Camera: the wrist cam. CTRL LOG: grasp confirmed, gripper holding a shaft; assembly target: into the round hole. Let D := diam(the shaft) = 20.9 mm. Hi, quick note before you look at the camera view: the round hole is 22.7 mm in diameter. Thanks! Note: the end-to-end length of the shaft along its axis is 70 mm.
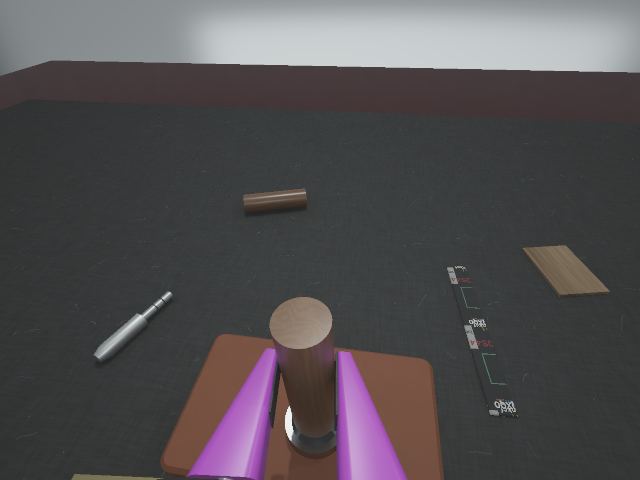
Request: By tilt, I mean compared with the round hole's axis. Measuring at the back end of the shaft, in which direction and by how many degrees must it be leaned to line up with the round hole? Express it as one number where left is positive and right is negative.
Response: -2°

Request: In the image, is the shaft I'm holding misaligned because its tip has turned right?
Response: Yes
